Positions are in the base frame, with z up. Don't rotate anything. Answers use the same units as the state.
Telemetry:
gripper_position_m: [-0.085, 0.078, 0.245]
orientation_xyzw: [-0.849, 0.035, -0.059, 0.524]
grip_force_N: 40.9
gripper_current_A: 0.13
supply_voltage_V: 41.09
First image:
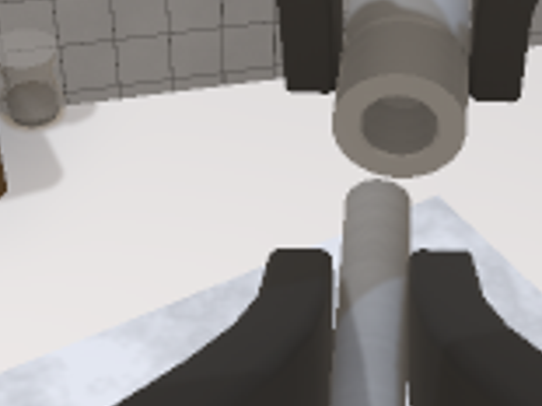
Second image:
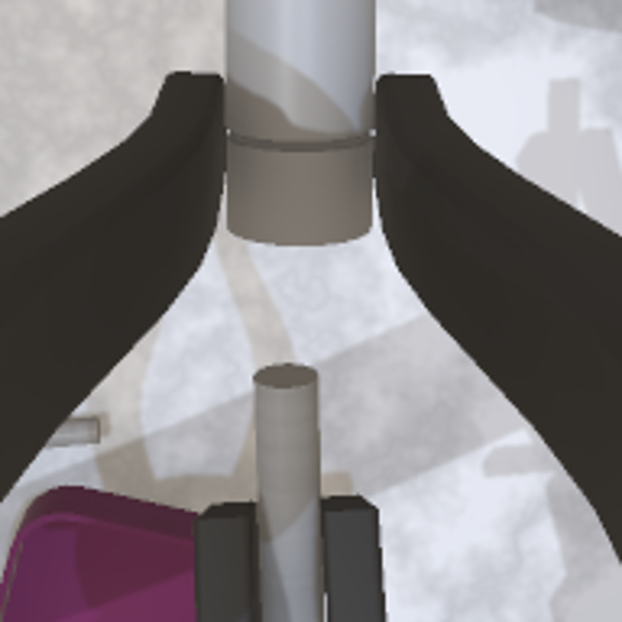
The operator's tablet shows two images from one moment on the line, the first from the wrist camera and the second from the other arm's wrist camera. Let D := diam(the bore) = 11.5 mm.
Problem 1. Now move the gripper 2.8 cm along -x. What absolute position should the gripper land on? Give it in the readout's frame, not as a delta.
[-0.113, 0.078, 0.245]
